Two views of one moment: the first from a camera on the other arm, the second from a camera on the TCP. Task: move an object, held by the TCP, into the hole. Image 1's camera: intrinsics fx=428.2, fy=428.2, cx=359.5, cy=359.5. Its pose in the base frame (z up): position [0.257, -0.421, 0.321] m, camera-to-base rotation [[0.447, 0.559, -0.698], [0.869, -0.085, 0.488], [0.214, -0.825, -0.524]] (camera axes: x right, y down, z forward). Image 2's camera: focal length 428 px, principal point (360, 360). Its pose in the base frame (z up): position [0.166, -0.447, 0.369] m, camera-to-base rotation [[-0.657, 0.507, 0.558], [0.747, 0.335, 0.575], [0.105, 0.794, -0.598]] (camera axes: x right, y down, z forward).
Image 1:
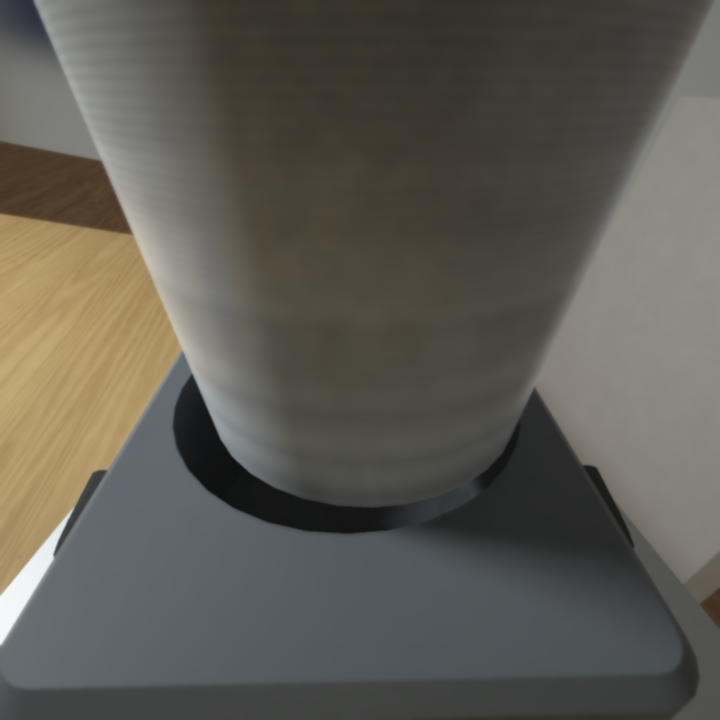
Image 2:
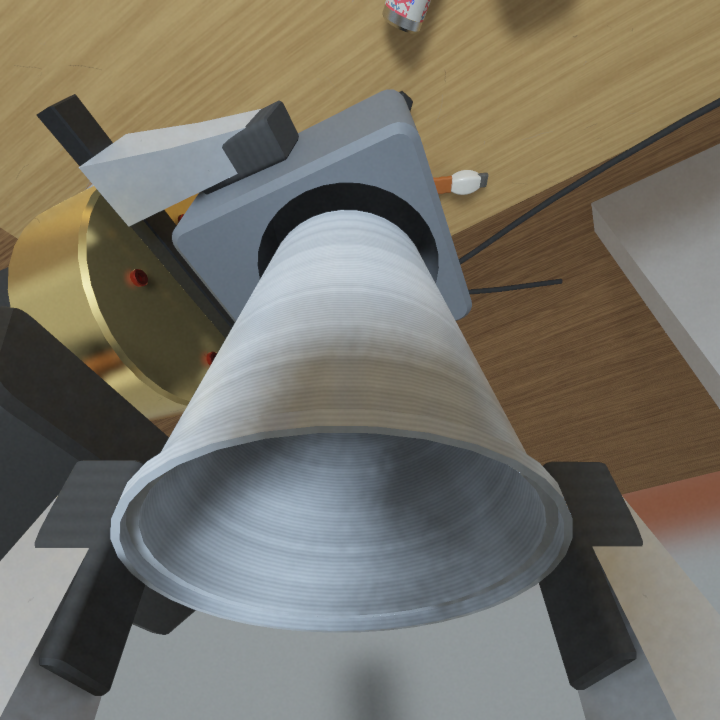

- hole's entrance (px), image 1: (348, 387)
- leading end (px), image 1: (364, 386)
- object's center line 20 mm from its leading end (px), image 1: (366, 240)
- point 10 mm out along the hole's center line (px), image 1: (348, 324)
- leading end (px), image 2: (348, 284)
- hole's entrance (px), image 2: (348, 273)
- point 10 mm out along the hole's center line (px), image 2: (348, 295)
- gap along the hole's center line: 1.0 mm
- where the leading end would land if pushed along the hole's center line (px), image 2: (348, 282)
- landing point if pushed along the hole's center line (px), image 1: (364, 392)
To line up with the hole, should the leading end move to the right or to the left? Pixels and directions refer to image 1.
left
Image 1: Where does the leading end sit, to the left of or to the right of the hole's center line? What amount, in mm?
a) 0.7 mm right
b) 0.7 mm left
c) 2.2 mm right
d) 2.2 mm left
c
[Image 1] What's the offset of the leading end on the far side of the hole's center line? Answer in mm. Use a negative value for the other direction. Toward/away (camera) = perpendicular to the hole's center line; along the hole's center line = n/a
-1.1
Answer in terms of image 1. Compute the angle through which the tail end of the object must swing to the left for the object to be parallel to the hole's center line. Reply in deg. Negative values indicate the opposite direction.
0
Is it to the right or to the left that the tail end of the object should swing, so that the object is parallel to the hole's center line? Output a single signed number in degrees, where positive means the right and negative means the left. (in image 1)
0
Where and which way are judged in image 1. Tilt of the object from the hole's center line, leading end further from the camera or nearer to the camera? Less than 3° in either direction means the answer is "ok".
ok
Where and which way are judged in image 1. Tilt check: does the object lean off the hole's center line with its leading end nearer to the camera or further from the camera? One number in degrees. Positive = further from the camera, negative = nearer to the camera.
0
